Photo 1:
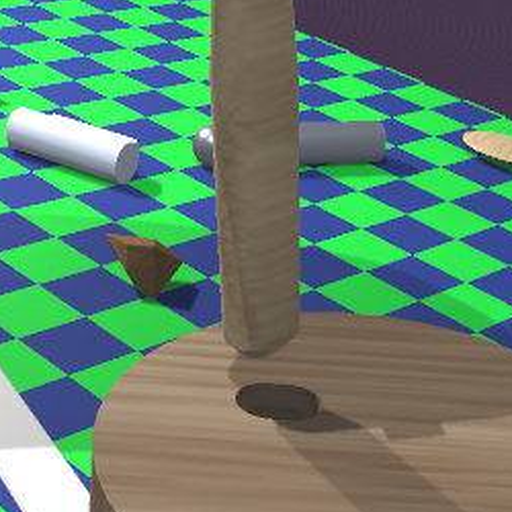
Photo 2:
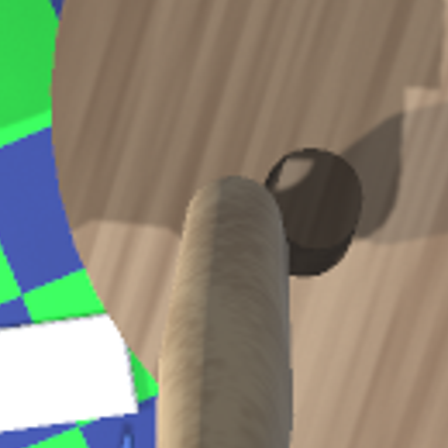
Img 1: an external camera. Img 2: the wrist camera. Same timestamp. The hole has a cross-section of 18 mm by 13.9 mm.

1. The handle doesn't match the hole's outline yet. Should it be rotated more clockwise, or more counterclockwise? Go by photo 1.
It should be rotated more clockwise.
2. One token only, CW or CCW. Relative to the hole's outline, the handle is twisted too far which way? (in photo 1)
CCW
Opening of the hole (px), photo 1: (279, 401)
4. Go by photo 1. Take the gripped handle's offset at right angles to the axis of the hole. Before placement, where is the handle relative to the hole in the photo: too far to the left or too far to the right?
It's too far to the left.
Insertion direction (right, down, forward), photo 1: [-0.12, 0.84, 0.53]
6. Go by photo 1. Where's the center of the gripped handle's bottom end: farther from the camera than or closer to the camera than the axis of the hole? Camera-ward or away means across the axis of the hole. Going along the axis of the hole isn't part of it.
Farther
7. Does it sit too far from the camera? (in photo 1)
Yes.
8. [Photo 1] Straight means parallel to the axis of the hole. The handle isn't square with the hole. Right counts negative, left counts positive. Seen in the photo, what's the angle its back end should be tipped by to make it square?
-7°
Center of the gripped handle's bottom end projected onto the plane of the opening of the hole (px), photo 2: (243, 222)
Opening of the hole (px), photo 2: (307, 212)
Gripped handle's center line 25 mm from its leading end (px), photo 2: (233, 284)
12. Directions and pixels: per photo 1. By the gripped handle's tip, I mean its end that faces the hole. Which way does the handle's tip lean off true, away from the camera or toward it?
Away
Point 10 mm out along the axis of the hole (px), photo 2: (303, 219)
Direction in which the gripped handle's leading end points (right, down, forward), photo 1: [0.00, 0.77, 0.64]
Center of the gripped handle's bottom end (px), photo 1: (262, 345)
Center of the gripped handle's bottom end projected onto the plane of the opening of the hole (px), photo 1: (258, 380)
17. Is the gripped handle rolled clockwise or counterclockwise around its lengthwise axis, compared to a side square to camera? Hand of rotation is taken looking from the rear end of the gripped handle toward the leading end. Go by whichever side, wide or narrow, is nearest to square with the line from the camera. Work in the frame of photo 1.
Counterclockwise
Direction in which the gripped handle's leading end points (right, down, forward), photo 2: [0.00, -0.23, 0.97]
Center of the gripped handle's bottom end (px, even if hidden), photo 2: (237, 228)
